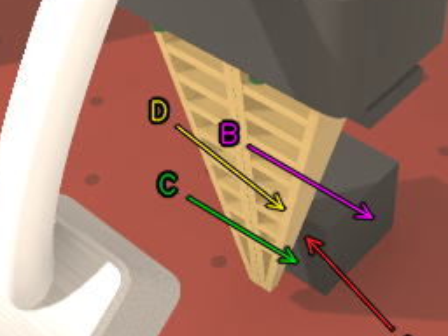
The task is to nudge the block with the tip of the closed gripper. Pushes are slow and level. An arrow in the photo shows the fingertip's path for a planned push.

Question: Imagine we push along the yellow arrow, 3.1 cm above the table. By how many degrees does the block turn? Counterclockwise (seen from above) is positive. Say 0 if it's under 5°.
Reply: 26
